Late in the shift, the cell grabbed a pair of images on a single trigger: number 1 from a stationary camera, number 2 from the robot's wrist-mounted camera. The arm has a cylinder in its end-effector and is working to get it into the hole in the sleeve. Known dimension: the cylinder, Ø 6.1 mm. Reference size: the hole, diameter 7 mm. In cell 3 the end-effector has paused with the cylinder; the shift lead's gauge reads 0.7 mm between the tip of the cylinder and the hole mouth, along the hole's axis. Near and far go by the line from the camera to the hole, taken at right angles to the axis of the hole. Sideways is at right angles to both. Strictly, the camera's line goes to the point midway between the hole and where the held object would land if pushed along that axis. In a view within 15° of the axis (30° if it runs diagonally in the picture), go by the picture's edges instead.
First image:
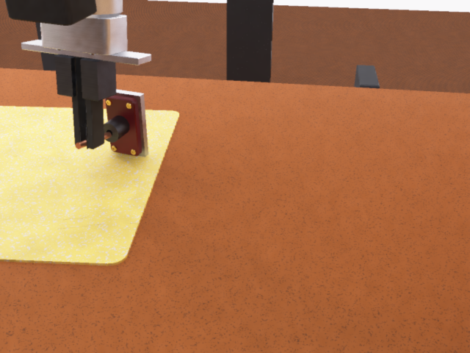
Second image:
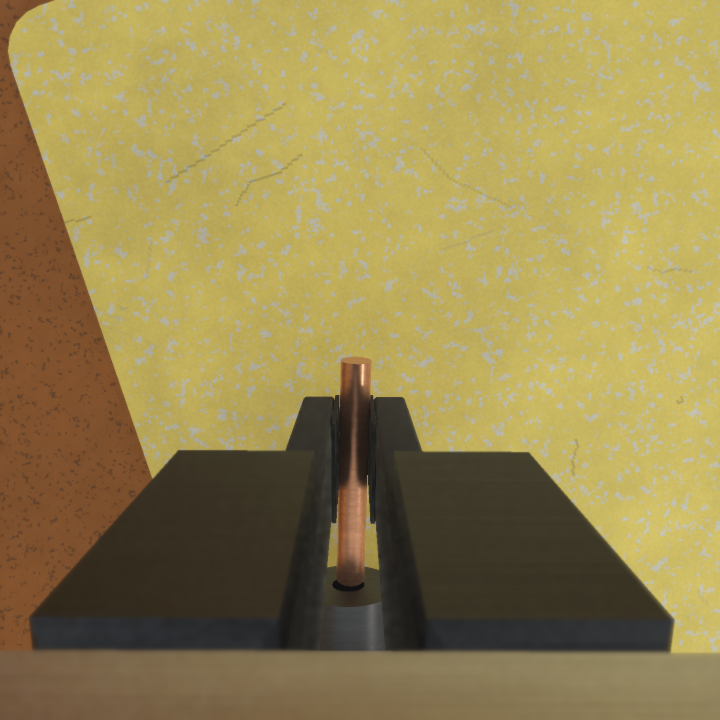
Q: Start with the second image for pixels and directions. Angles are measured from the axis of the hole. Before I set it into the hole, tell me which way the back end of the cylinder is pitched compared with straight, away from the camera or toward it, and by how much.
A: Toward the camera by 11.1°
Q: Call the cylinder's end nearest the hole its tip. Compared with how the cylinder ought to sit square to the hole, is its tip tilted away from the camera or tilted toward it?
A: Away from the camera
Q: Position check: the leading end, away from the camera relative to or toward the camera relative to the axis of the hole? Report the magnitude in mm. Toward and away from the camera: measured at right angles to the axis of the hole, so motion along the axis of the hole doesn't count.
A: away, 1.7 mm
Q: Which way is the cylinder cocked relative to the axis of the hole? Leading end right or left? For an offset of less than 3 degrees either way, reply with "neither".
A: neither
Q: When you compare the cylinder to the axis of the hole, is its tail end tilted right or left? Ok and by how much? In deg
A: right, 1.0 degrees
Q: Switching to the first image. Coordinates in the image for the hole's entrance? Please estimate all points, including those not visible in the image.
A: (109, 133)
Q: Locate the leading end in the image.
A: (108, 134)
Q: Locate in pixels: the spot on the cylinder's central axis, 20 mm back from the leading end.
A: (96, 139)
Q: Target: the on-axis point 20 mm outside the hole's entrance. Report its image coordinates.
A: (98, 141)
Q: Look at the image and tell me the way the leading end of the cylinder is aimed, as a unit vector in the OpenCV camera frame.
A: [0.37, -0.28, 0.89]
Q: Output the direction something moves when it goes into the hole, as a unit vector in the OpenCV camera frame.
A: [0.36, -0.46, 0.82]
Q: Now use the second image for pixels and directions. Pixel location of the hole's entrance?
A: (348, 584)
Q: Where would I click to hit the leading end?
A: (350, 577)
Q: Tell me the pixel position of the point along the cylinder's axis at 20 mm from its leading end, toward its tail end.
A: (352, 493)
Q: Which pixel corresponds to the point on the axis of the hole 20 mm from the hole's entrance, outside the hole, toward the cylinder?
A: (348, 492)
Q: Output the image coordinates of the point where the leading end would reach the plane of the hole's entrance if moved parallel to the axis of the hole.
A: (350, 581)
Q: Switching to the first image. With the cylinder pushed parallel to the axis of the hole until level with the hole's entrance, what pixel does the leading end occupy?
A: (109, 134)
